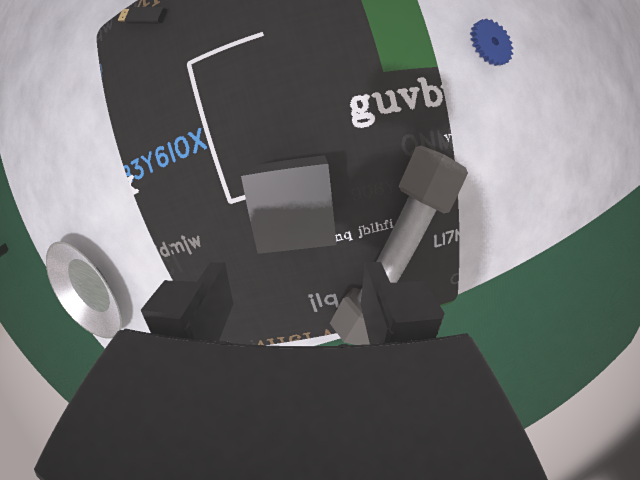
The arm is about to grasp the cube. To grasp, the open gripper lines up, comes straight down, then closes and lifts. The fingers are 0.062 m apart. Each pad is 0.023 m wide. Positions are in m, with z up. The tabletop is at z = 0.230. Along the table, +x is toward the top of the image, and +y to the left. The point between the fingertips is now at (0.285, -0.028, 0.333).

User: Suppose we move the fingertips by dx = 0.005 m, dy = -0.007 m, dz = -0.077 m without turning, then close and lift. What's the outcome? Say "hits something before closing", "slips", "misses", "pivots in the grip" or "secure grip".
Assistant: hits something before closing
